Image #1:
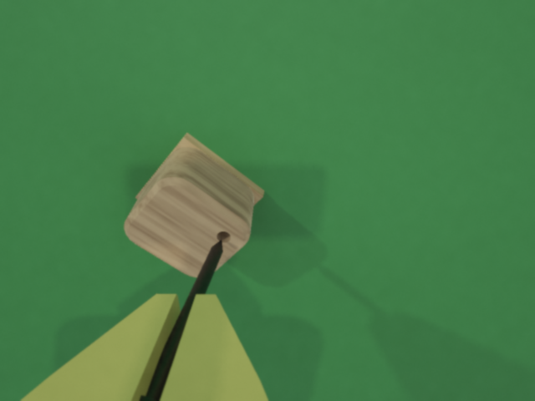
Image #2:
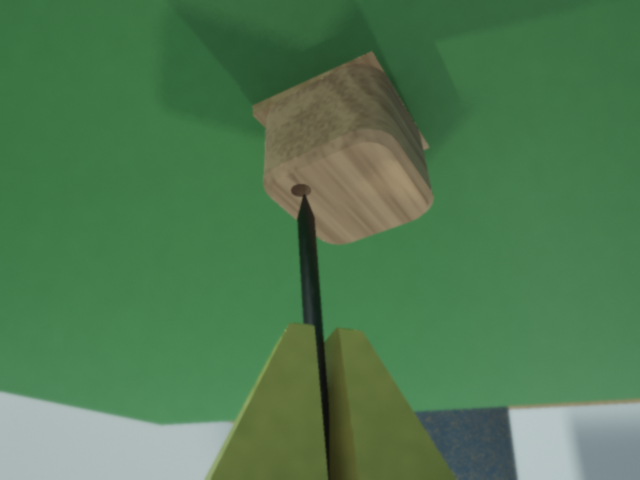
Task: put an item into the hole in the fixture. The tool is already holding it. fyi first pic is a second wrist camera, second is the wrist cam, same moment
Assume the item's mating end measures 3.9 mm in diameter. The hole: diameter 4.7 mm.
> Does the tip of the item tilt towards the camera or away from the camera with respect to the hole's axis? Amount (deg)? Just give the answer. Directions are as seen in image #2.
Towards, 9 degrees

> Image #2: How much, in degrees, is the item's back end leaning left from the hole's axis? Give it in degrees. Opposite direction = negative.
-2

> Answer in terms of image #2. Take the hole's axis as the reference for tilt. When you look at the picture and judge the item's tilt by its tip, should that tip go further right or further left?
The tip should go further right.

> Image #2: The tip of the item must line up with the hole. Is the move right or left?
Left

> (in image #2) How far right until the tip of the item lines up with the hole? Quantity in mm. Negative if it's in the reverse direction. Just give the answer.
-1
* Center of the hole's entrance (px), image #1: x=223, y=237
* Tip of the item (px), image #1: x=221, y=240
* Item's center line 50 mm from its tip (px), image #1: x=165, y=365
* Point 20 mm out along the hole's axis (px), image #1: x=214, y=281
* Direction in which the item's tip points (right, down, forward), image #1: [0.12, -0.42, 0.90]
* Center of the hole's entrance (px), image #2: x=301, y=190
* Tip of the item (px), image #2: x=304, y=194
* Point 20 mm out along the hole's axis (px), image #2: x=302, y=267
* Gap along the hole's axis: 1 mm
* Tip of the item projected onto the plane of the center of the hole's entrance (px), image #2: x=304, y=190
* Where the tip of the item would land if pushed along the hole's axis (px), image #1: x=221, y=237

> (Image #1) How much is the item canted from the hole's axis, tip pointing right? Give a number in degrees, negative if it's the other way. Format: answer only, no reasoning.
7
